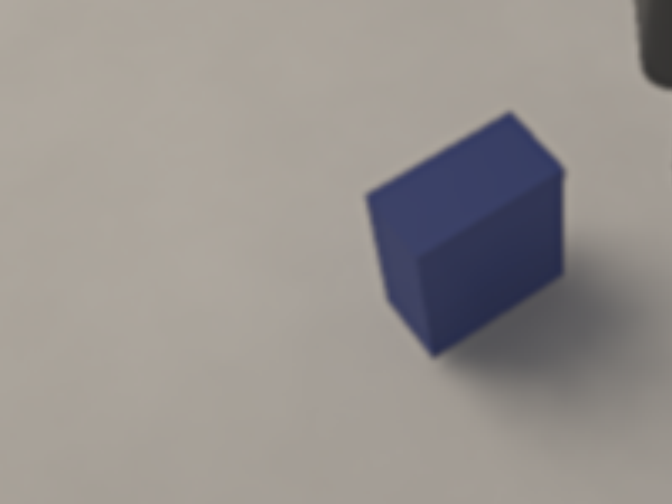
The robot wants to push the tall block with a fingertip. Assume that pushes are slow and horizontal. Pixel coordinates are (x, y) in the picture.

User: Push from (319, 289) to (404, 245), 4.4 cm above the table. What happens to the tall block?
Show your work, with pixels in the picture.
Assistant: In the picture, it goes mostly right.
The center of mass is at (471, 237). Projected to the push's height, it's at (468, 214).
The push's line passes through the center of mass.
Pushing right, through the center of mass, slides it with almost no turn.
Answer: It slides along with almost no turn.
